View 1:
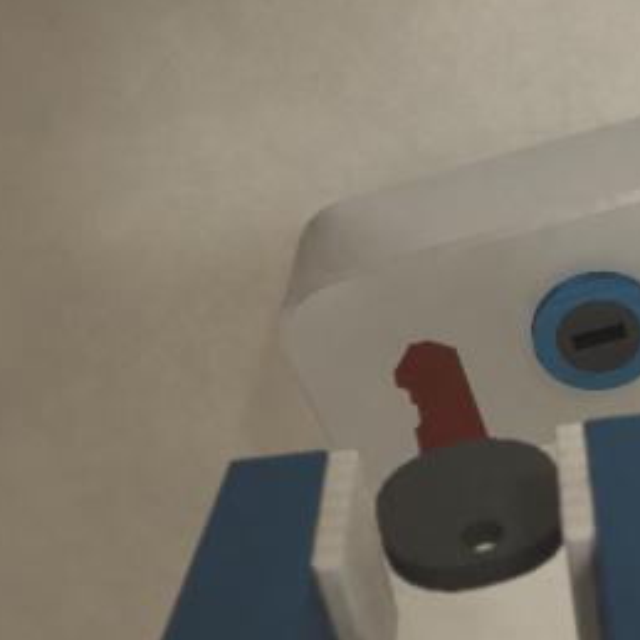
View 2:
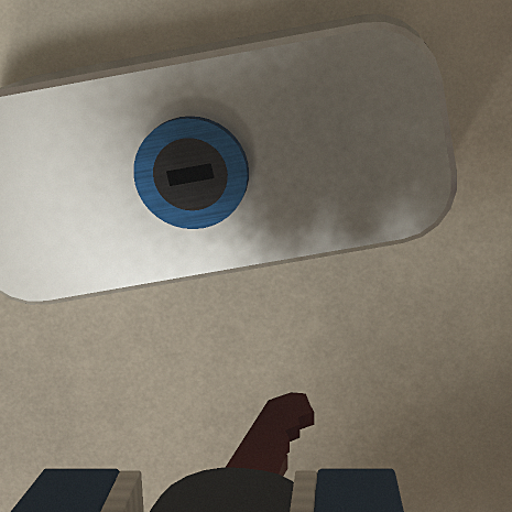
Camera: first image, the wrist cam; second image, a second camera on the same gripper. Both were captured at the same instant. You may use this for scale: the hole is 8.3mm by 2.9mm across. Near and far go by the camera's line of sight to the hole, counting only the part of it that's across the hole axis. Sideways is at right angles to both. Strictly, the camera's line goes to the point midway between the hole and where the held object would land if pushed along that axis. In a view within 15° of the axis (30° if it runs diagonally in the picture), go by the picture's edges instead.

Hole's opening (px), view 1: (599, 336)
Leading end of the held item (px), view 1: (420, 349)
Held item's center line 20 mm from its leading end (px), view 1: (452, 448)
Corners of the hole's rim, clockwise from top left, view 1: (570, 336), (623, 322), (627, 337), (575, 351)
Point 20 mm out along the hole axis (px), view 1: (610, 416)
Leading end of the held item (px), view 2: (298, 399)
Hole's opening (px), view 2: (190, 174)
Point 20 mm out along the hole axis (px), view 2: (167, 203)
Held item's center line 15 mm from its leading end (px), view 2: (267, 452)
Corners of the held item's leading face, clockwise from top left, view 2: (291, 392), (305, 393), (306, 406), (291, 404)
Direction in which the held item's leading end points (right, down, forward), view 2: [0.21, -0.27, 0.94]
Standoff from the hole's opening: 36.4 mm
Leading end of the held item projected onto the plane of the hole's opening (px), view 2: (312, 309)
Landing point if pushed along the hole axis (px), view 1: (430, 202)
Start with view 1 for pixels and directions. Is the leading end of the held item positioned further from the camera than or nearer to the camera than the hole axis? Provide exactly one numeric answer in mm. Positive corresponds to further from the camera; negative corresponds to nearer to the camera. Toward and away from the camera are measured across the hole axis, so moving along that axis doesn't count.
-24.4
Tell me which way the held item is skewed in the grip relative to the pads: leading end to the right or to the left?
Left
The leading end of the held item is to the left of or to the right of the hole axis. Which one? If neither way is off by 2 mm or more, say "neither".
Left
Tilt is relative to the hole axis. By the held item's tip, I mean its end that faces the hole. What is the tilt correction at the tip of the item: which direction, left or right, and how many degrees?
Right, 12°
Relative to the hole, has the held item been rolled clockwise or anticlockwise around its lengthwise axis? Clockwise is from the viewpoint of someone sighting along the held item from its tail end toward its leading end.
Clockwise
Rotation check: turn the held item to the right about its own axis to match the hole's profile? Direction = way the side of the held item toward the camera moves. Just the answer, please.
No
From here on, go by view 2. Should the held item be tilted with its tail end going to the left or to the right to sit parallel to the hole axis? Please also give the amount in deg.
10 degrees right
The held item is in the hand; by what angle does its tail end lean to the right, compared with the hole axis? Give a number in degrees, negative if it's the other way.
-10
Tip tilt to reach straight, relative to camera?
6° away from the camera.
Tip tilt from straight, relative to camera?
6° toward the camera.
